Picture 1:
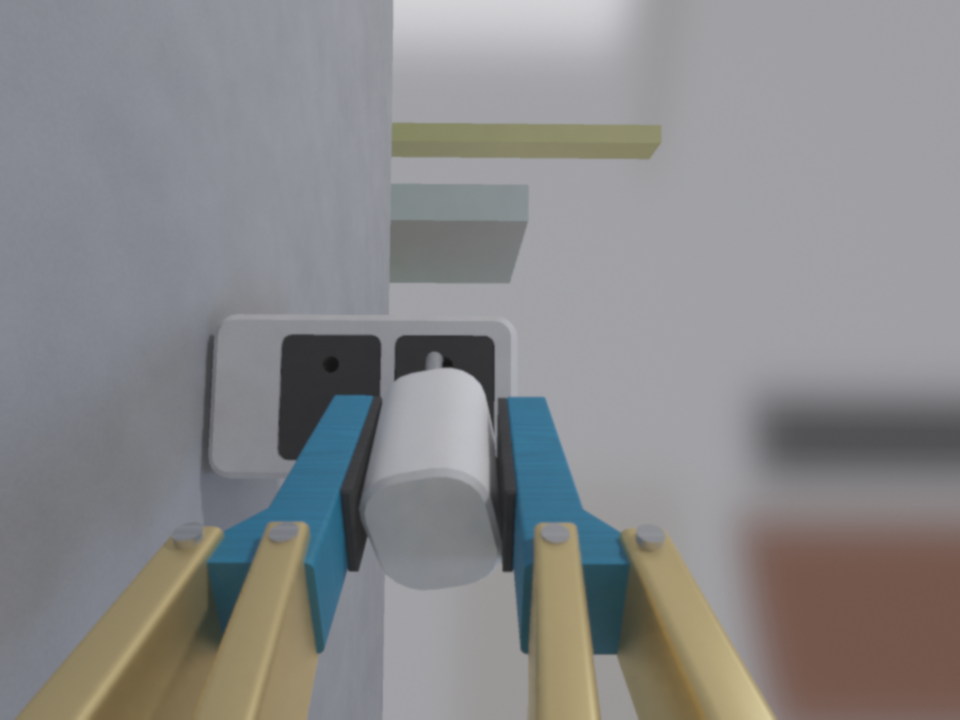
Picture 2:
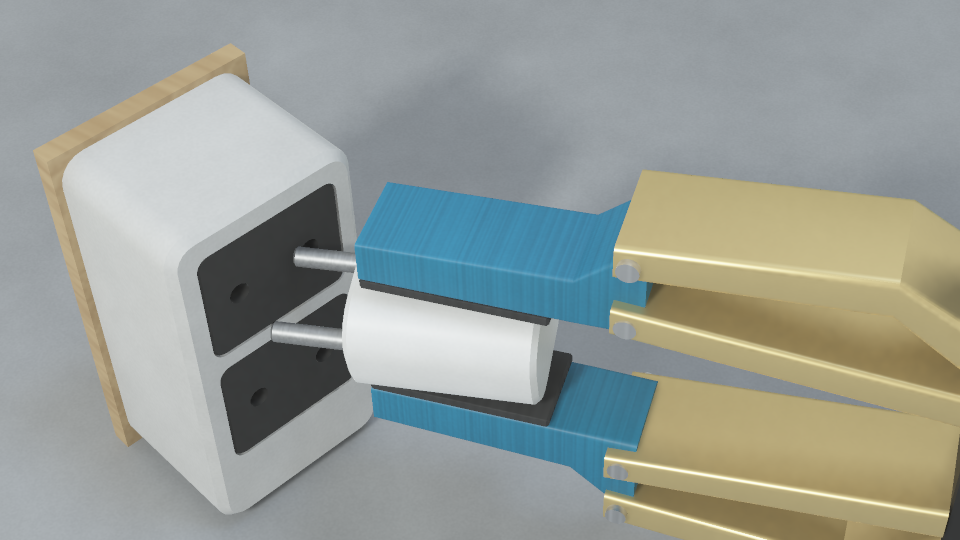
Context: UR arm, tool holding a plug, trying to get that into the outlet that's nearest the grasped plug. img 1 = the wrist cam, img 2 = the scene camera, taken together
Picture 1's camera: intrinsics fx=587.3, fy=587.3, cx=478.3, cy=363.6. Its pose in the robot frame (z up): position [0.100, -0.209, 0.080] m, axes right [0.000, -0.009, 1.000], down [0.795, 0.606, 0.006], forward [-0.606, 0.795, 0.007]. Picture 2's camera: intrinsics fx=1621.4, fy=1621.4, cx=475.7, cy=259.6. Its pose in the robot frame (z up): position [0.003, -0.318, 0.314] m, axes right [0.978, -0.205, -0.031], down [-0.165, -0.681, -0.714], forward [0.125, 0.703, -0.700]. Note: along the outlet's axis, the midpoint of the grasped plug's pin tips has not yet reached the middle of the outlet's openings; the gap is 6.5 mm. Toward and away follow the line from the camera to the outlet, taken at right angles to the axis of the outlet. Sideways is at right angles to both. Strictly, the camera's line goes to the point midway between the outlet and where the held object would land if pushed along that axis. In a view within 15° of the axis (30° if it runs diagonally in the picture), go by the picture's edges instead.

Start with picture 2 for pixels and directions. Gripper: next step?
Tilt the plug's rear end 31 degrees down in the image and 17 degrees toward the camera, pivoting on its tip. Twist it 12 degrees clockwise, as seen from its rear end. Shift the plug 2.4 mm up in the image and 1.0 mm away from the camera. Then slide it straight in.
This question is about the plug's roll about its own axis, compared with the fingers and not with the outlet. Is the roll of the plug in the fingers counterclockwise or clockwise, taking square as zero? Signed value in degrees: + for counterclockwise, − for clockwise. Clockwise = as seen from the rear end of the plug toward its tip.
12
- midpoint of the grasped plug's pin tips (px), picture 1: (442, 387)
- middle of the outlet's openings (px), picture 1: (444, 397)
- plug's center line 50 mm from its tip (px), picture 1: (434, 512)
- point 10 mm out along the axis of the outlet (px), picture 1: (442, 395)
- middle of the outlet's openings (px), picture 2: (275, 270)
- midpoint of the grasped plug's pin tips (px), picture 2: (284, 293)
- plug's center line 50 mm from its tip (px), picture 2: (516, 320)
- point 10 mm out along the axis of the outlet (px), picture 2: (304, 294)
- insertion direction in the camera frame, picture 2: [-0.69, -0.49, 0.53]
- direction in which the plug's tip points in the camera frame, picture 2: [-0.98, -0.11, 0.18]
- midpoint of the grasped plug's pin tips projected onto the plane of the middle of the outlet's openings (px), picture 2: (265, 277)
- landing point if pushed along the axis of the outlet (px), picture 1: (443, 388)
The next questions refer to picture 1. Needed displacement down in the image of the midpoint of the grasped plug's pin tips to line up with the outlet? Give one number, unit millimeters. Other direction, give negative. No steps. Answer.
2.6
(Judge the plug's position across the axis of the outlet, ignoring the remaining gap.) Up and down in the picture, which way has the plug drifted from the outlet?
Up
